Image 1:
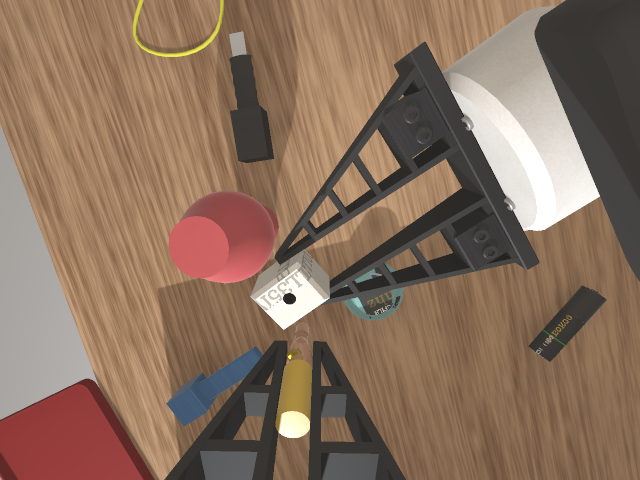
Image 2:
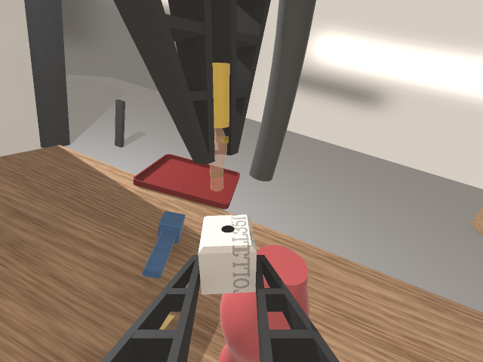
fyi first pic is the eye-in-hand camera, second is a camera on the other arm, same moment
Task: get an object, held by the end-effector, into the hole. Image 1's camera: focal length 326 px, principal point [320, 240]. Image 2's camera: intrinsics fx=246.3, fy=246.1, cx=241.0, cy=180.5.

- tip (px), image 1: [302, 327]
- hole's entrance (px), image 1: [289, 298]
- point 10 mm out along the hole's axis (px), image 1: [286, 313]
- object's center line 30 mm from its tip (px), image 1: [295, 396]
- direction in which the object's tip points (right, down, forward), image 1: [0.01, -0.32, 0.95]
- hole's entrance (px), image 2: [227, 228]
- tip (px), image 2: [217, 188]
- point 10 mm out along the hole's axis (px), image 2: [227, 205]
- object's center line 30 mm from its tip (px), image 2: [215, 94]
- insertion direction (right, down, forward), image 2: [0.00, 0.93, 0.38]
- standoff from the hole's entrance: 0.019 m
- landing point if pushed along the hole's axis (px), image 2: [219, 237]
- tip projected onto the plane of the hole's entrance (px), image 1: [305, 297]

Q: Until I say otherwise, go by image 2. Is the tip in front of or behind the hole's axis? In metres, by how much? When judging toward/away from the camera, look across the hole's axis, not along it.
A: in front, 0.005 m

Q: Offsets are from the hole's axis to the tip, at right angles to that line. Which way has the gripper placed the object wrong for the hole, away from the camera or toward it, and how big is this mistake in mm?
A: Toward the camera, 5 mm.

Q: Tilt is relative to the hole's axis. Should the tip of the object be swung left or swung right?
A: It should be swung right.

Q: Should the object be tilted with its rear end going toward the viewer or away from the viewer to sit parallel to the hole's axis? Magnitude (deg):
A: away, 1 deg

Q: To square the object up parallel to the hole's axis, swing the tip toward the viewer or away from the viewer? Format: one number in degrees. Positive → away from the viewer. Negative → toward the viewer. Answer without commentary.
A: -1
